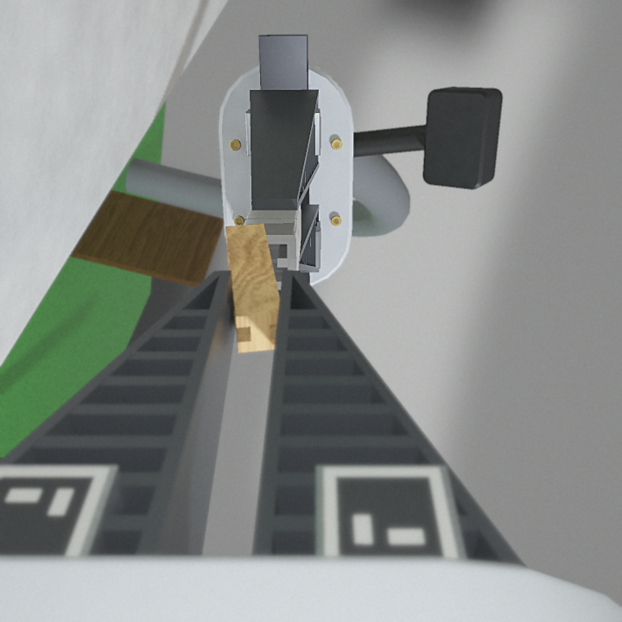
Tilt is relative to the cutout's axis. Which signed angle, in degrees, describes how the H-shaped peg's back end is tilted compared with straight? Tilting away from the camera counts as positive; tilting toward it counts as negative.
+11°
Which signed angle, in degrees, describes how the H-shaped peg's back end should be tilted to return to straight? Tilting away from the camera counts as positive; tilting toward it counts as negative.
-11°
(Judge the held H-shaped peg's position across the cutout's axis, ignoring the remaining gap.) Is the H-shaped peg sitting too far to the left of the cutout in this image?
Yes
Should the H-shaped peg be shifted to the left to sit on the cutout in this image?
No
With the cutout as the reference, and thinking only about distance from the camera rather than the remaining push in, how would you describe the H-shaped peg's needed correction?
Further from the camera
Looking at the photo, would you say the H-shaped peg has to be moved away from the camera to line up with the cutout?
Yes
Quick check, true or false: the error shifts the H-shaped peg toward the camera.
True
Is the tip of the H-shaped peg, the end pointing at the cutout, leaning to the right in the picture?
No
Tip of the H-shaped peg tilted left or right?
Left
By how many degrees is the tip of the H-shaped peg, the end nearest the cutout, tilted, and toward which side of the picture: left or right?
14° to the left
